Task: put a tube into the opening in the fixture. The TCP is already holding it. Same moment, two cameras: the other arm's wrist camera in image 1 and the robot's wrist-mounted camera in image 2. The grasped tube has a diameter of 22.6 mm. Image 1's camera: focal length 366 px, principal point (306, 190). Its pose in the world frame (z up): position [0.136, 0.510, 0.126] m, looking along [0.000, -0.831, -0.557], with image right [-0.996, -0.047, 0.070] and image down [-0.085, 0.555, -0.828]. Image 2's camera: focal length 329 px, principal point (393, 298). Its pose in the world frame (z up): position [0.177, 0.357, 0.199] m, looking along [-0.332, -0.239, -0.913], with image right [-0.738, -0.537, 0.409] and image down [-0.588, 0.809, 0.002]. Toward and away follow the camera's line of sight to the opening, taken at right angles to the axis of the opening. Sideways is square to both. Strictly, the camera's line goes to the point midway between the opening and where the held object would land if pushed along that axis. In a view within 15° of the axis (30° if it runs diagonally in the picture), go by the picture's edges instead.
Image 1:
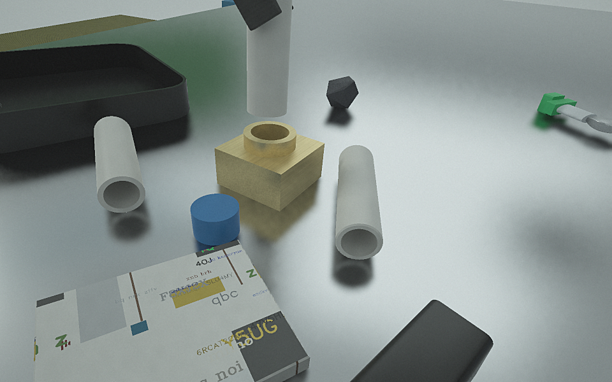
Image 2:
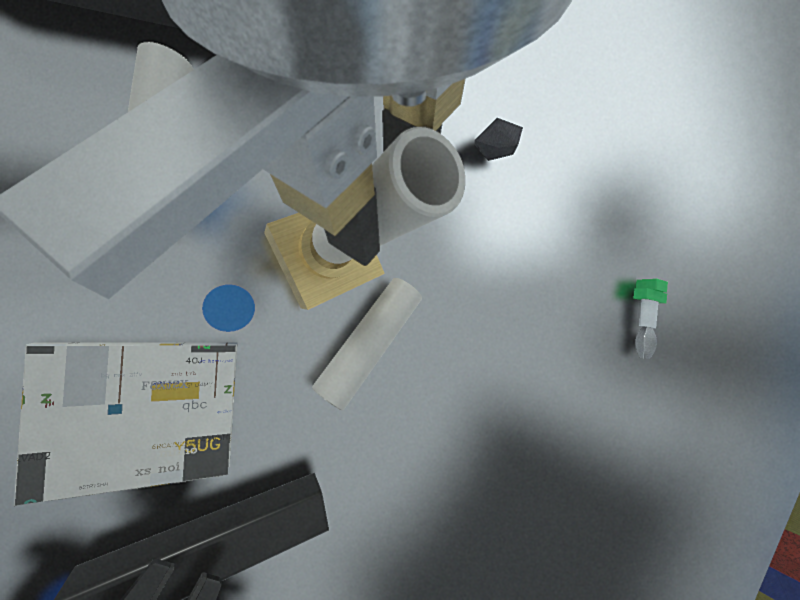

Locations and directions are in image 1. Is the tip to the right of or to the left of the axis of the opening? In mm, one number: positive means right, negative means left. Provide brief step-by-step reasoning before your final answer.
Tip at (267, 110), opening at (270, 131)
Gap along the axis ≈ 12.6 mm
Pushed straight in, it lands at (266, 131)
Its miss has a component of 3.2 px left
Scale that way ≈ 1.7 px/mm
Offset = 3.2 / 1.7 = 1.9 mm
Final answer: -1.9

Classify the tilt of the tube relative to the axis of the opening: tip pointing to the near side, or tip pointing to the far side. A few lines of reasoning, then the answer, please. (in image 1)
Tip at (267, 110)
30 mm back along its center line: (268, 56)
If it were straight, that would be at (267, 56)
The difference has a component of 0.9 px to the far side
At about 0.49 px/mm, that's 0.9 / 0.49 = 1.8 mm
Its tail end leans asin(1.8 / 30) = 3° that way, so its tip points to the near side
Final answer: Near side

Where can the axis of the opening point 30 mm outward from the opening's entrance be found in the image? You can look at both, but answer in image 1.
(270, 81)

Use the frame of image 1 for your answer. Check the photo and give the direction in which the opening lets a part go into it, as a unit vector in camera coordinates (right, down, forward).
[-0.07, 0.83, 0.56]

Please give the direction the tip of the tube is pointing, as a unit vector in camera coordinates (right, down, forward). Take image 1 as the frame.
[-0.07, 0.86, 0.50]

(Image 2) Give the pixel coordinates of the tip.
(336, 239)

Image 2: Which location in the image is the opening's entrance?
(332, 246)

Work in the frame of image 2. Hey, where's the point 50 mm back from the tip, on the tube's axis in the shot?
(379, 208)

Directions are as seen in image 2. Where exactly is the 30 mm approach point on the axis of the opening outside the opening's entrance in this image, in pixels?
(349, 236)

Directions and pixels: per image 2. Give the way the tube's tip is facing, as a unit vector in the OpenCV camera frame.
[-0.44, 0.05, 0.89]

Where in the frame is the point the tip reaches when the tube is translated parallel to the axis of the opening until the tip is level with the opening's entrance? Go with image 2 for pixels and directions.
(330, 243)

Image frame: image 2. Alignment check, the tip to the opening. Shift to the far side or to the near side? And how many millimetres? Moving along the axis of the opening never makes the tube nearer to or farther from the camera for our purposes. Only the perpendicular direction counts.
Far side, 0.4 mm

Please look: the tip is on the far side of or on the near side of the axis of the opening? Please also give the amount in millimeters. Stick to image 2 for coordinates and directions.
Near side, 0.4 mm
